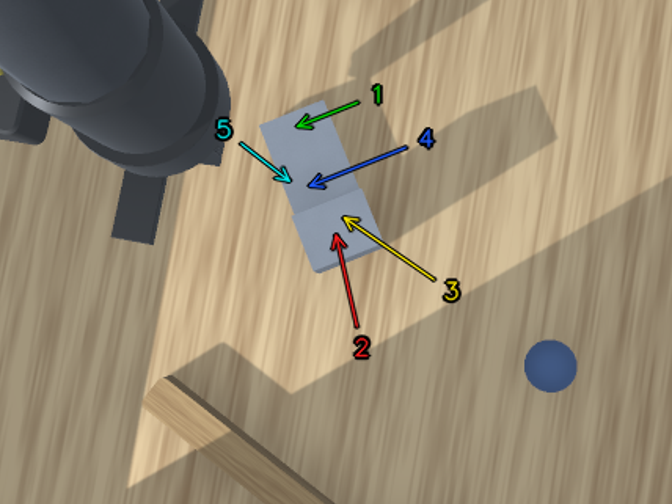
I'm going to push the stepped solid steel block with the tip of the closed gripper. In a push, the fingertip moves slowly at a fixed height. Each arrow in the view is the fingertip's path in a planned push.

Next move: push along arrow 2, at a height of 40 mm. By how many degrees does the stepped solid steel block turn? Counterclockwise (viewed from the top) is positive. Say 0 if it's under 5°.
0
